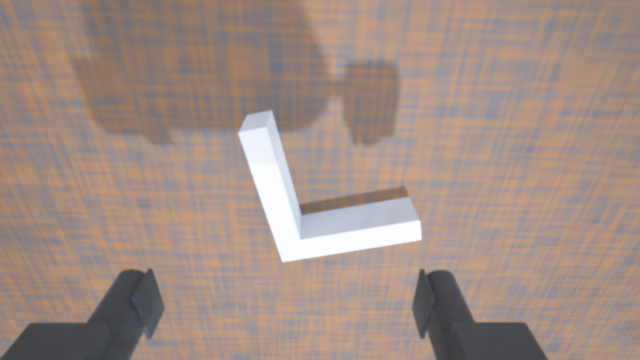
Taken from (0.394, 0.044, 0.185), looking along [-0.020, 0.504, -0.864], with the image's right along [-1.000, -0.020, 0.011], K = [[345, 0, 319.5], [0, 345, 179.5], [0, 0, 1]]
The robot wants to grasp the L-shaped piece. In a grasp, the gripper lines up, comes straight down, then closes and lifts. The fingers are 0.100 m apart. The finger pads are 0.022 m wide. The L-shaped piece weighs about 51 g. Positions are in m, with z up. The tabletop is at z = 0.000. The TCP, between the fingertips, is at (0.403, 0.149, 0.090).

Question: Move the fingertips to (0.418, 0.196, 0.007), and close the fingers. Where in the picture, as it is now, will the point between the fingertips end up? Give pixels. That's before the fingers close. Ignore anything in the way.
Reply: (275, 240)

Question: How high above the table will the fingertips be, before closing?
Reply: 0.007 m

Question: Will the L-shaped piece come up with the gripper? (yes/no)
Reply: no
